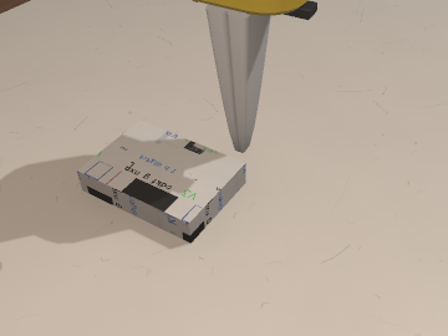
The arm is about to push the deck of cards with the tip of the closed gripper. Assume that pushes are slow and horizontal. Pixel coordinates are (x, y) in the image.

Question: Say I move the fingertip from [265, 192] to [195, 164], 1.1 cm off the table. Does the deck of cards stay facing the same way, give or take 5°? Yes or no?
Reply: No
